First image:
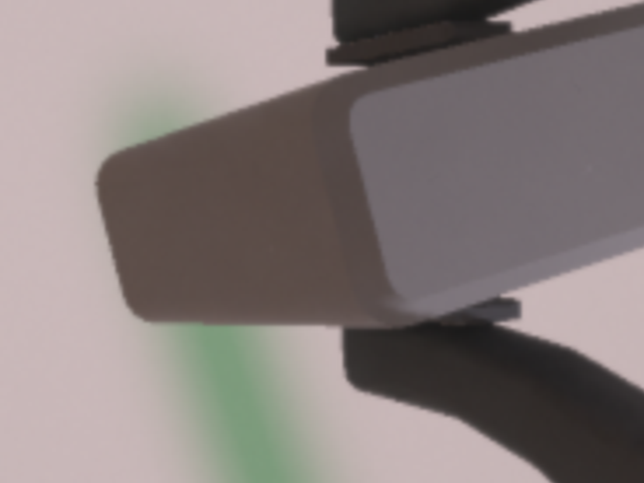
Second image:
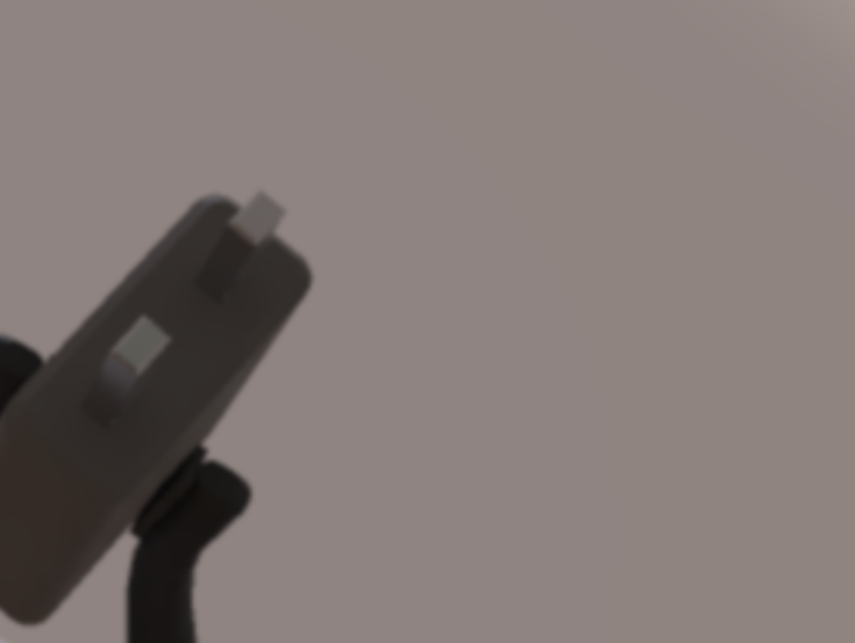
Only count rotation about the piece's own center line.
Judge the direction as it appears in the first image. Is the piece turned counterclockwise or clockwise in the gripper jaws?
Counterclockwise
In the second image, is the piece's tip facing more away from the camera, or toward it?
Toward
